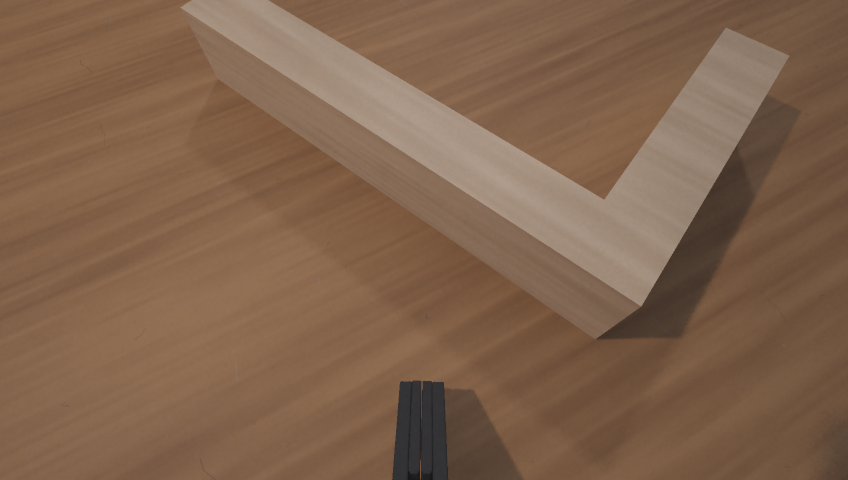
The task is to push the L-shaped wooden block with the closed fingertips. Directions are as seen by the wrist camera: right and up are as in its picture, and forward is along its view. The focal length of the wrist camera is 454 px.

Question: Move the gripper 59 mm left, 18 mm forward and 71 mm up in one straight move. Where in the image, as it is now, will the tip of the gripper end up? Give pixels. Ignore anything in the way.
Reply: (225, 142)

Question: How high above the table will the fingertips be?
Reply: 22 mm

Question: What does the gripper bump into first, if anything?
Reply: Nothing
